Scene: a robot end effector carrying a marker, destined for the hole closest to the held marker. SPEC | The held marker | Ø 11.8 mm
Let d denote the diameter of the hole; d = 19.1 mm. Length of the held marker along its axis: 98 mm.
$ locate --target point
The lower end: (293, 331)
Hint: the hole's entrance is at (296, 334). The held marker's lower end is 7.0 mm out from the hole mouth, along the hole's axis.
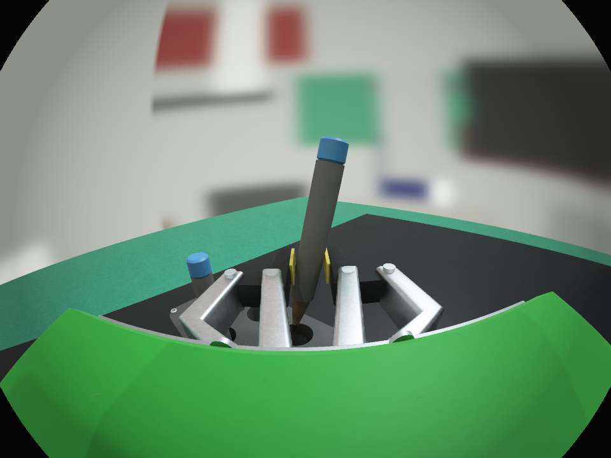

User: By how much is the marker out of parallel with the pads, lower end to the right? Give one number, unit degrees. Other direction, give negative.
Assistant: -13

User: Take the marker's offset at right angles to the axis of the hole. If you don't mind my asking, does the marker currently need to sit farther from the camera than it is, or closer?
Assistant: farther

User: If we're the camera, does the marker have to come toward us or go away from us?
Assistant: away from us

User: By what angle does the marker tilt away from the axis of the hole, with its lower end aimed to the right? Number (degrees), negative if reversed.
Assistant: -13

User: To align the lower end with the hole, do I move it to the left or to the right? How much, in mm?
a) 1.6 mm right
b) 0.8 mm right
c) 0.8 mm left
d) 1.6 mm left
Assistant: a

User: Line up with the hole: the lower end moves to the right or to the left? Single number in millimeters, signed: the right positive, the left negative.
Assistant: 1.6
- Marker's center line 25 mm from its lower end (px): (302, 295)
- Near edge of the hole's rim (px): (298, 345)
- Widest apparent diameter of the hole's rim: 33 px
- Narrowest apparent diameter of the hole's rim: 22 px
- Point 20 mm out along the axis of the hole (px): (294, 308)
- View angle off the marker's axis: 46 deg
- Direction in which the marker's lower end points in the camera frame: [-0.19, 0.94, 0.29]
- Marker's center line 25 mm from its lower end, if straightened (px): (290, 295)
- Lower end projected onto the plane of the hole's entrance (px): (294, 339)
